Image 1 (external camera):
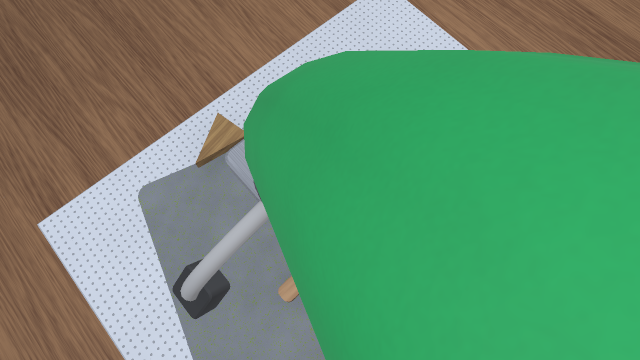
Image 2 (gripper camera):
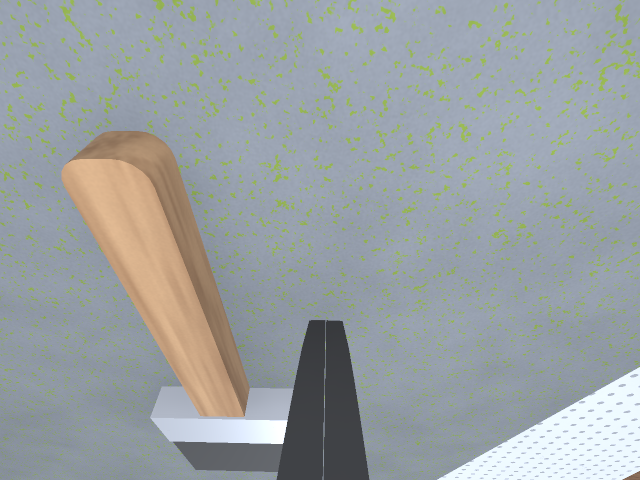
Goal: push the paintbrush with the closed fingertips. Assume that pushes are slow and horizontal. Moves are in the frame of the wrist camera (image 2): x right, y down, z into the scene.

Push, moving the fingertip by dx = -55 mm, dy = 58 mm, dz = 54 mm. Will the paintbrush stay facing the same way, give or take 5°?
Yes
